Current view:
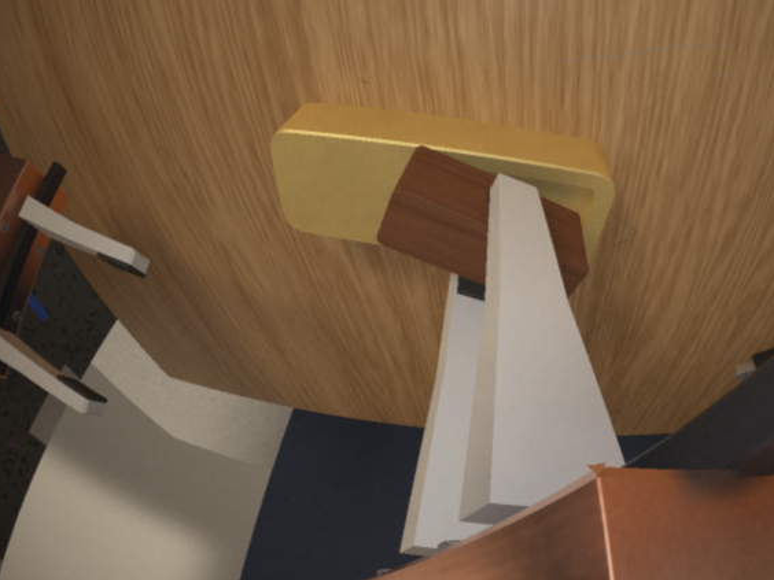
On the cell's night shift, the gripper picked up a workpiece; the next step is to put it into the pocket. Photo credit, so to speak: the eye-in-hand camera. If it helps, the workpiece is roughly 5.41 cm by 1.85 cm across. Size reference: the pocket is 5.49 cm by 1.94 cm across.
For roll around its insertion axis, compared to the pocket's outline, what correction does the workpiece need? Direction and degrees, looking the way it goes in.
Counterclockwise 17°

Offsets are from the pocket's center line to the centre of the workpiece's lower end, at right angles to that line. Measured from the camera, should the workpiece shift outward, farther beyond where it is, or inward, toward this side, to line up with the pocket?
Outward

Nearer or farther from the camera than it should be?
nearer

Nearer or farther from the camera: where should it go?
farther

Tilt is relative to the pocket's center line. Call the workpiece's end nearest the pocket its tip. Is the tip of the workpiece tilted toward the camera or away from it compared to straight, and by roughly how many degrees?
Away from the camera, 5°

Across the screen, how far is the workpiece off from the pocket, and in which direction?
4.5 mm to the left

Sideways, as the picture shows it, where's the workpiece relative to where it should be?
Too far left
